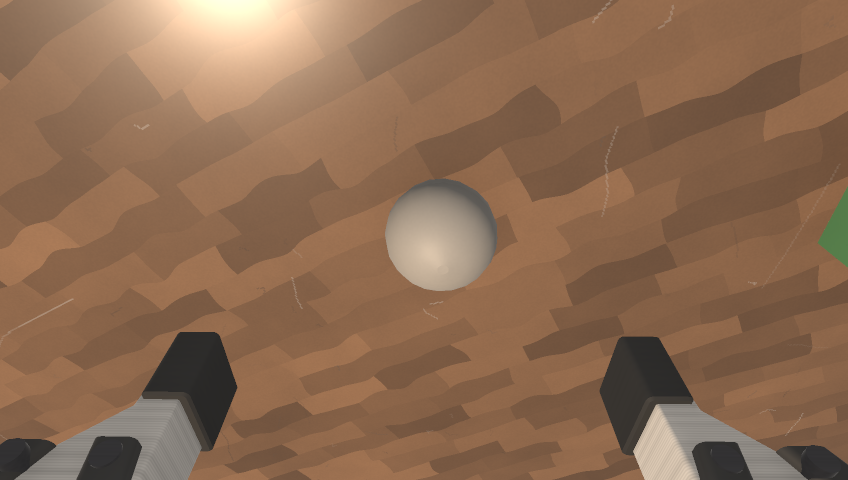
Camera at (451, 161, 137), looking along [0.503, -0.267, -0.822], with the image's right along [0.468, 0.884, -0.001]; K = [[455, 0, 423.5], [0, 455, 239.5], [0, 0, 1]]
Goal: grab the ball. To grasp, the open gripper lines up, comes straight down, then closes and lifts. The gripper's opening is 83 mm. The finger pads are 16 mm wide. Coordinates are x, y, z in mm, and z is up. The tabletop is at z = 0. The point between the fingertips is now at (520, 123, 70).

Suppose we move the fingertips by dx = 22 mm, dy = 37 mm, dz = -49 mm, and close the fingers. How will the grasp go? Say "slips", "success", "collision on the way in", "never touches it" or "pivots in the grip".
collision on the way in

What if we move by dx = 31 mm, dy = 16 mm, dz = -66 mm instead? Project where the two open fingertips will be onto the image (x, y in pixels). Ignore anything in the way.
(385, 253) and (612, 256)

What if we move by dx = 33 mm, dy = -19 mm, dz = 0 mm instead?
(258, 457) and (568, 459)
